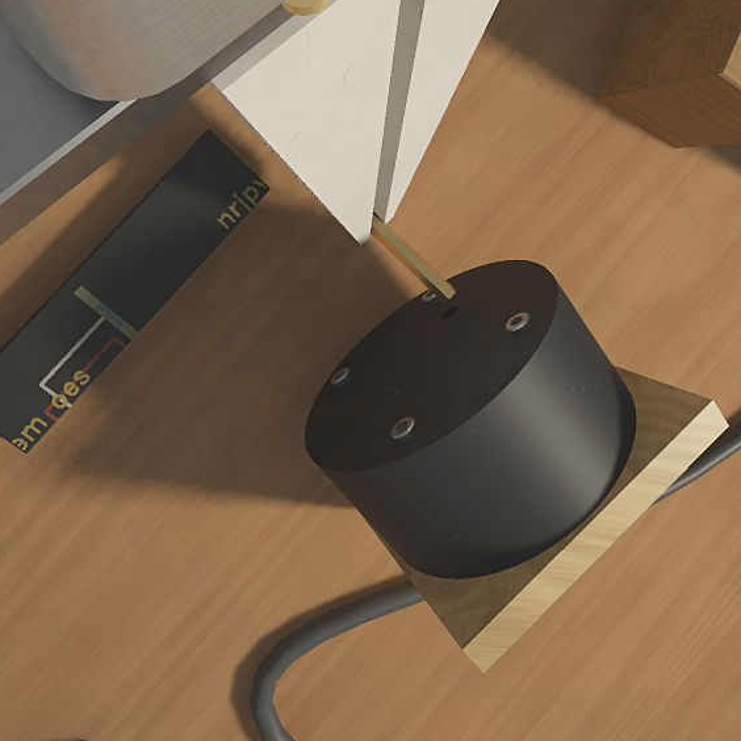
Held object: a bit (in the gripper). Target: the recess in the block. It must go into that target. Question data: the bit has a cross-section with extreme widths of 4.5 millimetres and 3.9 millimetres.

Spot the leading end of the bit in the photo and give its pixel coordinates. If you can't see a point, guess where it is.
(450, 297)
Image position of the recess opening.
(449, 312)
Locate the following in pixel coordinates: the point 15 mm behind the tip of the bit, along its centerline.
(406, 254)
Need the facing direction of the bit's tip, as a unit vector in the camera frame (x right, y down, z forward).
[0.72, 0.69, 0.04]
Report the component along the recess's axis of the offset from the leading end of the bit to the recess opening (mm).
3
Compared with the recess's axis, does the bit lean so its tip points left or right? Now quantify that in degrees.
10 degrees right
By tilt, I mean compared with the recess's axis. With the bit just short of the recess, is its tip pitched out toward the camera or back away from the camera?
Out toward the camera
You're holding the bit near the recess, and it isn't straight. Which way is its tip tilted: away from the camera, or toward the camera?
toward
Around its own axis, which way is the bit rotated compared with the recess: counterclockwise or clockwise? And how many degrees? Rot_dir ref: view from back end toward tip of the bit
Can't tell exactly from this view: probably between 27 degrees clockwise and 7 degrees counterclockwise. A closer look or another angle would help.
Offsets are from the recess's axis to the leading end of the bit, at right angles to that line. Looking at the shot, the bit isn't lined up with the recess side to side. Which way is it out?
Right
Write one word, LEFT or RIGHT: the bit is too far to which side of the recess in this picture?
RIGHT
